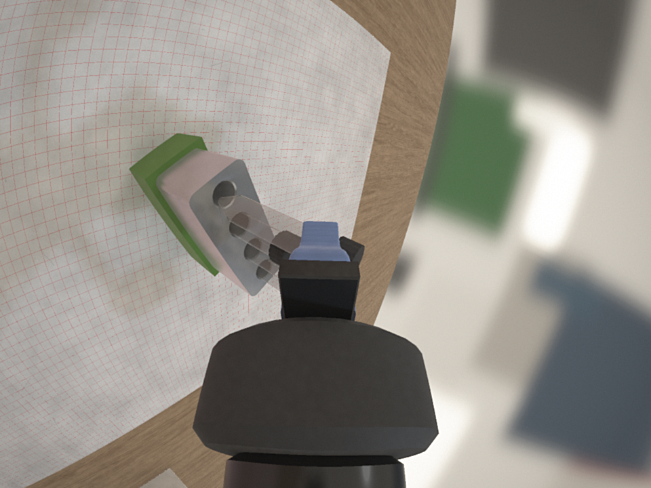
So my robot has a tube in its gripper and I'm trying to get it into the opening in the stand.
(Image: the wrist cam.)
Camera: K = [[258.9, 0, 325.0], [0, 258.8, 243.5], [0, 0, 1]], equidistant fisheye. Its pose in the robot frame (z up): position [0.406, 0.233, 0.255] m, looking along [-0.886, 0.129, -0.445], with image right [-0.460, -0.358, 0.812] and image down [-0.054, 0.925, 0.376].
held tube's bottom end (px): (220, 200)
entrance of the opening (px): (224, 194)
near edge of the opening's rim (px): (215, 189)
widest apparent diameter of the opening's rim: 28 px
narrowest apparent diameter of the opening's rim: 21 px
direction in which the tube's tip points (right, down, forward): [-0.86, -0.40, 0.32]
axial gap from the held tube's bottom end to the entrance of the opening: 2.2 mm
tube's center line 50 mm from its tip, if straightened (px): (272, 225)
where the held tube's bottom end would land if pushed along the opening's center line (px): (218, 199)
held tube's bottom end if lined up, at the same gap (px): (226, 195)
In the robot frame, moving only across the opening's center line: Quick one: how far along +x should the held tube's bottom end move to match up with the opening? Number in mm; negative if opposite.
-3.7
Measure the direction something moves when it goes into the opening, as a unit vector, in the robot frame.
[0.00, 0.00, -1.00]
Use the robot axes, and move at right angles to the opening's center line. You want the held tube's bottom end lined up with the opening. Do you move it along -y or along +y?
-y
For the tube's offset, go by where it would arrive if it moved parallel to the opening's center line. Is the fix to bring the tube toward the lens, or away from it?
Away from the lens, 3.0 mm.
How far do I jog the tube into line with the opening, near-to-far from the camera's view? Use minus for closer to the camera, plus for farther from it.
+3.0 mm
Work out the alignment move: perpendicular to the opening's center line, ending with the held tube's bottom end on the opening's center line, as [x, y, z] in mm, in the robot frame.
[-3.7, -4.4, 0.0]
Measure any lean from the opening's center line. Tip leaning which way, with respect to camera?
Toward the camera.
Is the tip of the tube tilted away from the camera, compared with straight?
No
